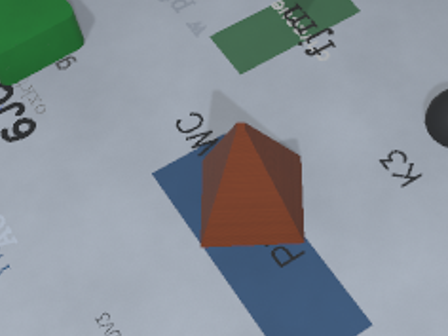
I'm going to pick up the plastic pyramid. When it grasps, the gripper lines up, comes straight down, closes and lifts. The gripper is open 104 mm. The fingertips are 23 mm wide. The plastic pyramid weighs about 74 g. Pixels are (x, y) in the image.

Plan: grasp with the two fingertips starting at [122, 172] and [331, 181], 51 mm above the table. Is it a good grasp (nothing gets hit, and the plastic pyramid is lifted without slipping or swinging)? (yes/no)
yes
